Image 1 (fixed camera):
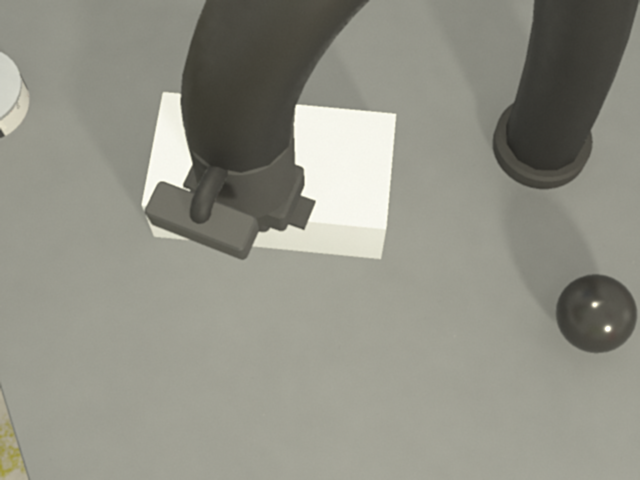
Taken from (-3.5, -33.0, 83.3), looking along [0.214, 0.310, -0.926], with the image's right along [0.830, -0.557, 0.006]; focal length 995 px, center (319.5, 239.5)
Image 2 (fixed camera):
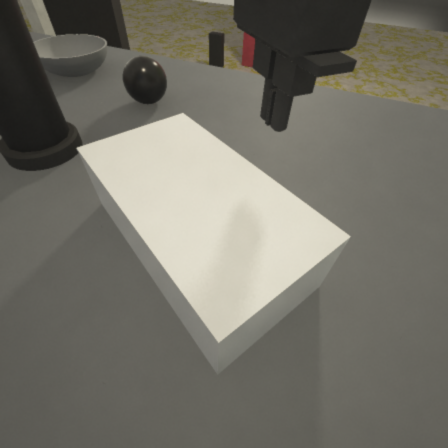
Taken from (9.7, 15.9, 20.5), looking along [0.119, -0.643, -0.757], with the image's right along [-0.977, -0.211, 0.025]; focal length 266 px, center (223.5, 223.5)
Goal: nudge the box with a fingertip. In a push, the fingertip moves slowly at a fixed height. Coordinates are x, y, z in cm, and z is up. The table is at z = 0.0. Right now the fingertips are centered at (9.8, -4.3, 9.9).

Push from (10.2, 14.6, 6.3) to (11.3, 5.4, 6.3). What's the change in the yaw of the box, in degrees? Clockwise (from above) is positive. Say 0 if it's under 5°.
-23
